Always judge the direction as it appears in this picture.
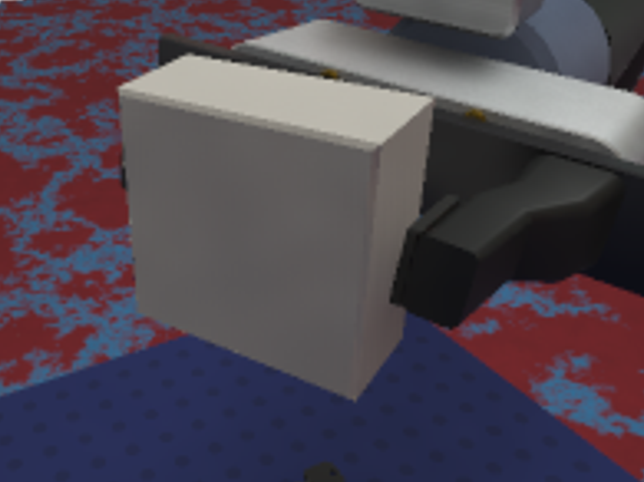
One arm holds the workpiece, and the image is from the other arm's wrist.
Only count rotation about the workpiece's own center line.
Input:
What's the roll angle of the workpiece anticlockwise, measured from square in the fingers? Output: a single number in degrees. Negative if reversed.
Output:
5

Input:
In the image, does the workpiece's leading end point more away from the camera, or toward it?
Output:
Toward
